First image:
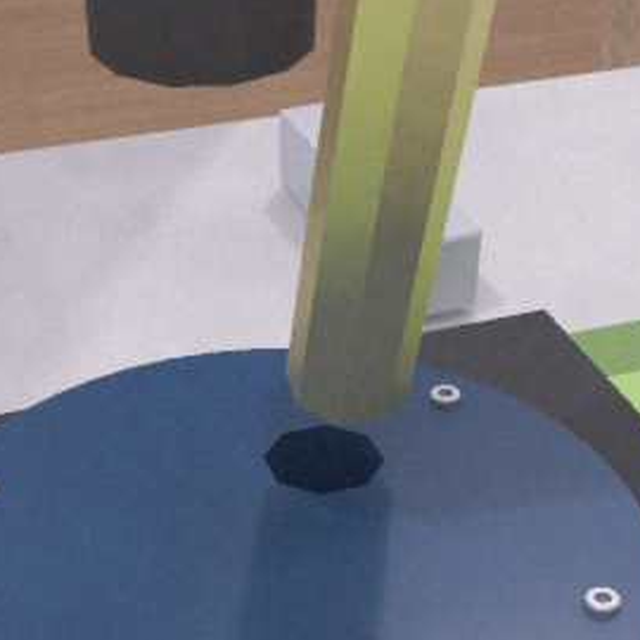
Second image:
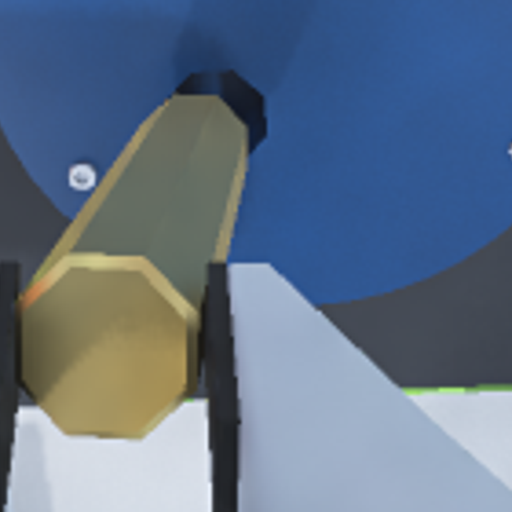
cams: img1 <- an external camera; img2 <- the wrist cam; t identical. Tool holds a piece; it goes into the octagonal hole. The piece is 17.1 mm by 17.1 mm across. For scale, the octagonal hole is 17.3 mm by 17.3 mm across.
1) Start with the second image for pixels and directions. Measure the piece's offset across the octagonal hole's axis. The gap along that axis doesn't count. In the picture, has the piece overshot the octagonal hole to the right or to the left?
It has overshot to the left.
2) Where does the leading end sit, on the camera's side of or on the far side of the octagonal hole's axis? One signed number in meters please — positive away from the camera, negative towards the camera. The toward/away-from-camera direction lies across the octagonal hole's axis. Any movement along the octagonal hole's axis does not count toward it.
0.000
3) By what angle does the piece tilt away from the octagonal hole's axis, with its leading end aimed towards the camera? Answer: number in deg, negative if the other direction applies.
-11
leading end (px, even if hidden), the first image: (346, 388)
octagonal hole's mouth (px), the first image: (323, 458)
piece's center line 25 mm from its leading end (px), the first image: (370, 252)
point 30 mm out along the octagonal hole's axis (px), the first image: (326, 283)
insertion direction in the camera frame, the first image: [0.03, 0.75, 0.66]
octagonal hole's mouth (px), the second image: (215, 119)
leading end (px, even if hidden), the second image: (194, 145)
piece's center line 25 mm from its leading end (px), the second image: (181, 176)
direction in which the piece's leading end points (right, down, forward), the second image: [0.11, -0.05, 0.99]
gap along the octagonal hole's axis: 0.012 m
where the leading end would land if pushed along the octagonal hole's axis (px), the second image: (195, 120)
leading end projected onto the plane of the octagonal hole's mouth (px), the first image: (344, 454)
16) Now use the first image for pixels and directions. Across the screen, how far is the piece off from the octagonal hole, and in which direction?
3 mm to the right
